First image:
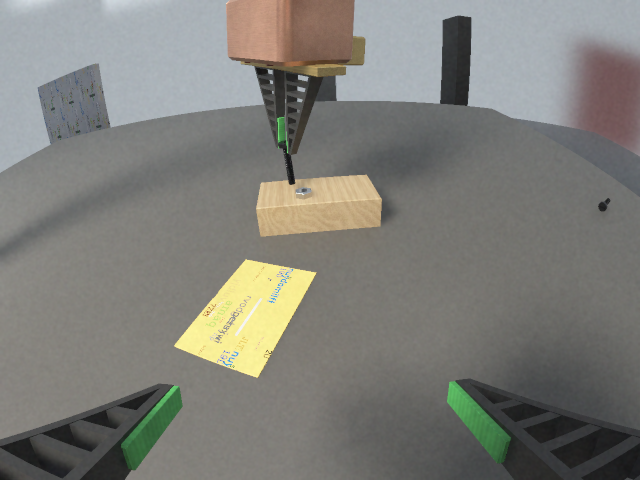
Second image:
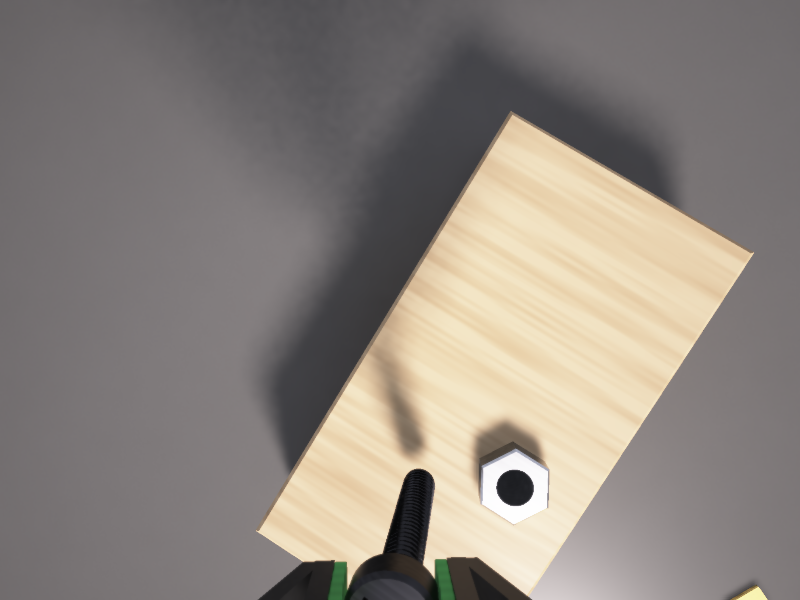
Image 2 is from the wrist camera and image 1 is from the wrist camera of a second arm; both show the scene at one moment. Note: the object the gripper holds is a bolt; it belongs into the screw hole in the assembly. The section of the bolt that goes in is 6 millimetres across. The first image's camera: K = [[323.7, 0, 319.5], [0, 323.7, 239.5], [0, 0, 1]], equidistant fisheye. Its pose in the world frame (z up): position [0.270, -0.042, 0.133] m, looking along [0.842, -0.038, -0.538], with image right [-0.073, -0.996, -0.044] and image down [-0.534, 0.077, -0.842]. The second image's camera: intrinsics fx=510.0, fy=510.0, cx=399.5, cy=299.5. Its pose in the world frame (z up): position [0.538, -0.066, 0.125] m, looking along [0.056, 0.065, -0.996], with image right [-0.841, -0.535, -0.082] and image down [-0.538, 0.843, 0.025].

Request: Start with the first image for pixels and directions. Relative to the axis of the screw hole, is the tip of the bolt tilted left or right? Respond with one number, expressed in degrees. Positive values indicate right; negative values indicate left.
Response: 4.1

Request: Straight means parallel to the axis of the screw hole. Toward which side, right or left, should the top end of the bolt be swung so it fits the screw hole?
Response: right

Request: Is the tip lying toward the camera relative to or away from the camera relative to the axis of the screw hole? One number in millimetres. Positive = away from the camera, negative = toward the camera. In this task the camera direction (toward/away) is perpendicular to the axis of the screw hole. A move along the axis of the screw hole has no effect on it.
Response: 15.3
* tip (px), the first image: (292, 183)
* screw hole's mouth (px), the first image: (303, 190)
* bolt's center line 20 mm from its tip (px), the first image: (288, 161)
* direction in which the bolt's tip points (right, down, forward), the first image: [0.12, 0.84, 0.53]
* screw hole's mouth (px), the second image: (515, 488)
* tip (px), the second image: (419, 483)
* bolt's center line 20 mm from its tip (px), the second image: (406, 541)
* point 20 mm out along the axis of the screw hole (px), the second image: (534, 542)
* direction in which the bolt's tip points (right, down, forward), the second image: [0.13, -0.08, 0.99]
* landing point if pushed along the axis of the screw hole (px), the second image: (419, 482)
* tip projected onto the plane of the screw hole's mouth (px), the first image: (292, 184)

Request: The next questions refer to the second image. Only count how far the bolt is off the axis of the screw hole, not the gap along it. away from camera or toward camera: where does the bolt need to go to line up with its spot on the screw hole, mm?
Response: away from camera, 2.7 mm
